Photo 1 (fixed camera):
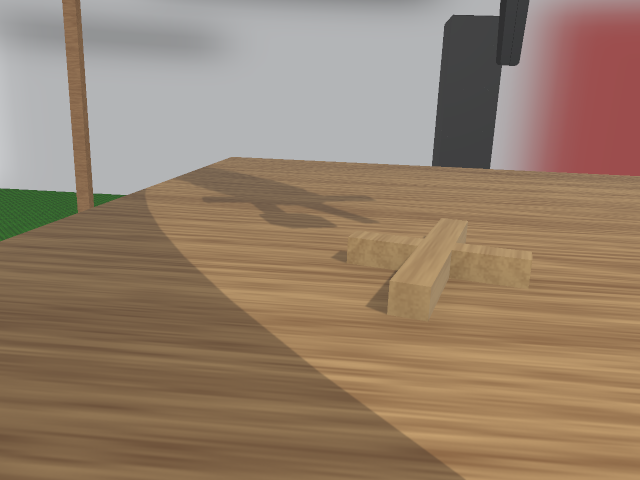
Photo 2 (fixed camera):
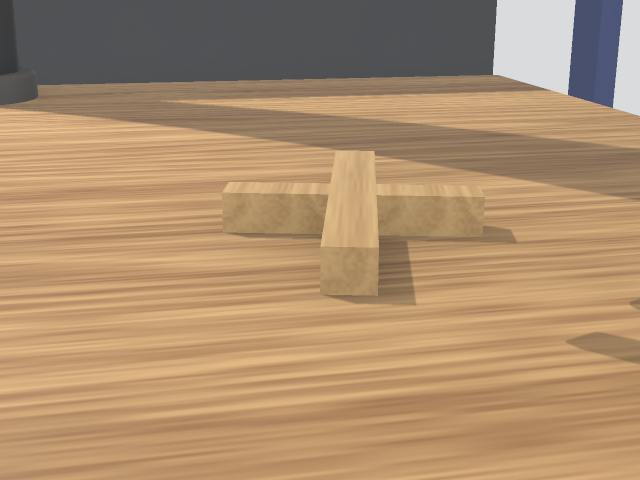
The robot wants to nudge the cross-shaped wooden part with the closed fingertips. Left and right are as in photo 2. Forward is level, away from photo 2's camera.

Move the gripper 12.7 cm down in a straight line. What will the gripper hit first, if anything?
The table
